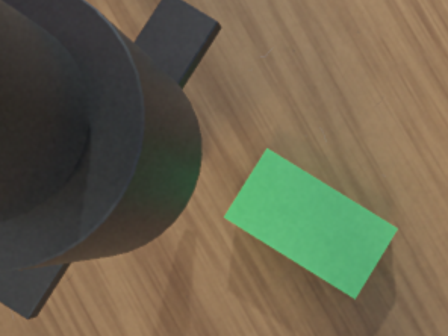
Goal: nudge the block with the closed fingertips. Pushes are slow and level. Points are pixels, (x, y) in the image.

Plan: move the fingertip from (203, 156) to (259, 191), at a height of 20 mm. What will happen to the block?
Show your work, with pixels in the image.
In the image, it goes mostly right.
The center of mass is at (312, 223).
The push's line passes through the center of mass.
Pushing right, through the center of mass, slides it with almost no turn.
Answer: It slides along with almost no turn.
